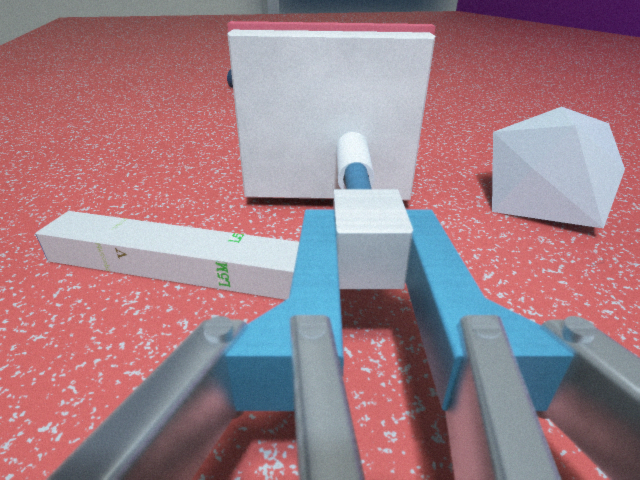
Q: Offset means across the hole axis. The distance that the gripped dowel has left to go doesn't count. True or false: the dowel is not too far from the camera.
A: True
